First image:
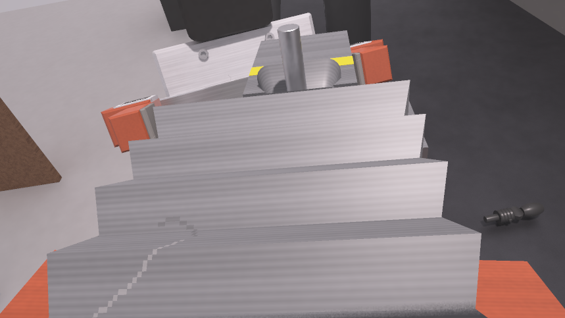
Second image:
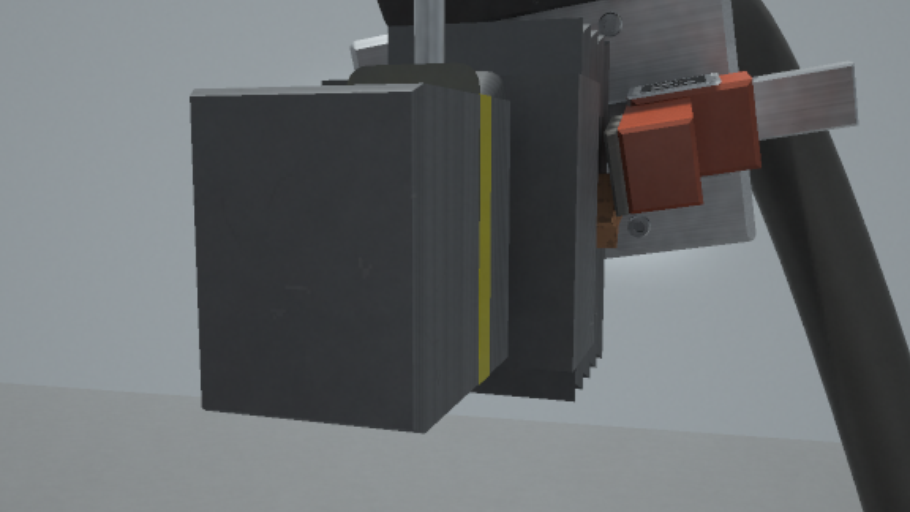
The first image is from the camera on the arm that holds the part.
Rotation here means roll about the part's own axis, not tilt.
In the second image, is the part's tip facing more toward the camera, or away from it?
Toward
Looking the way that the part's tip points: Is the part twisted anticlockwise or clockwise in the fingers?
Anticlockwise
